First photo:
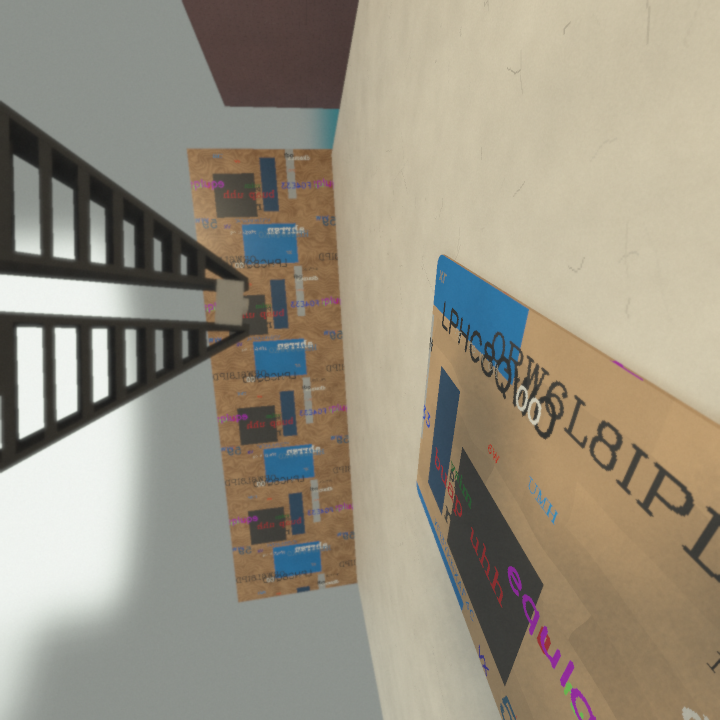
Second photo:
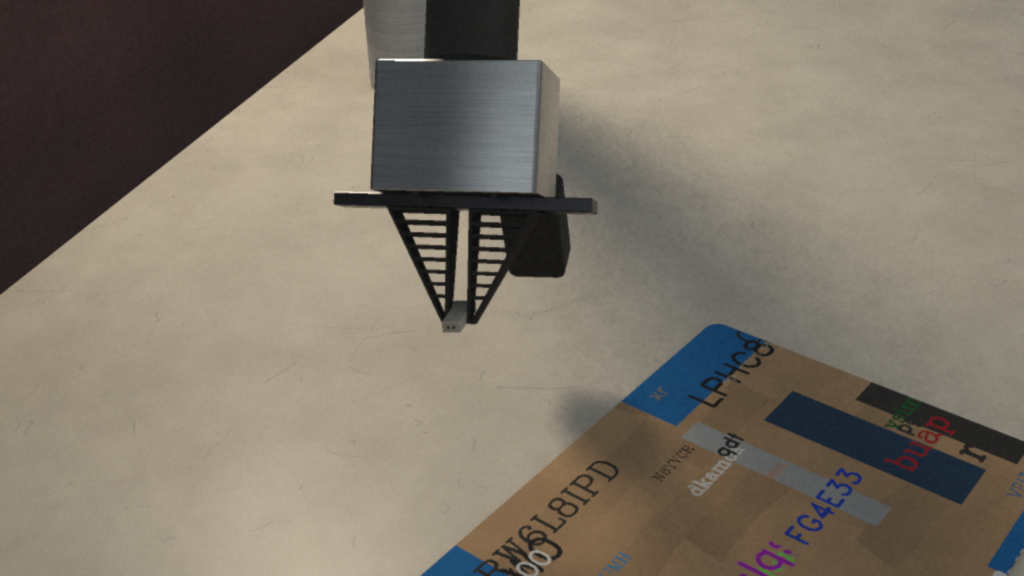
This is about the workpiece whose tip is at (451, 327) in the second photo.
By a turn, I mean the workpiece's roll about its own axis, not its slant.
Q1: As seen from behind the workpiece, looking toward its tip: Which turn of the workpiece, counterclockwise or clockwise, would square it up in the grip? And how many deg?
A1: 4° counterclockwise
